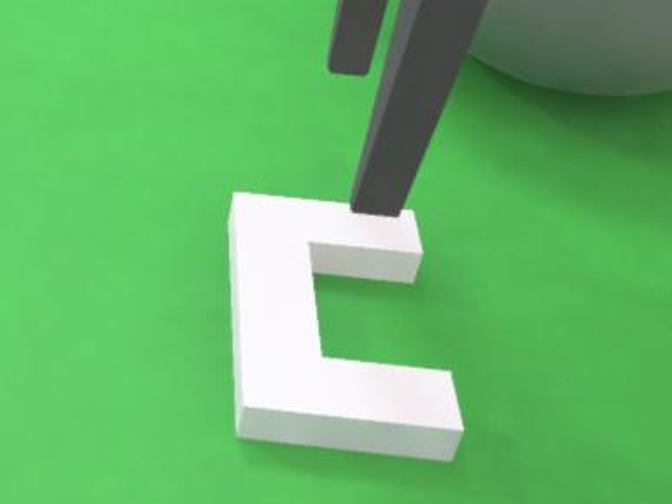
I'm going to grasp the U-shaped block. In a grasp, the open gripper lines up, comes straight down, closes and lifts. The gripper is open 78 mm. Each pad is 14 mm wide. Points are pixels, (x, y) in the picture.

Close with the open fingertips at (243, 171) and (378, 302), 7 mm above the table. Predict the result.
It's held firmly, and lifts cleanly.
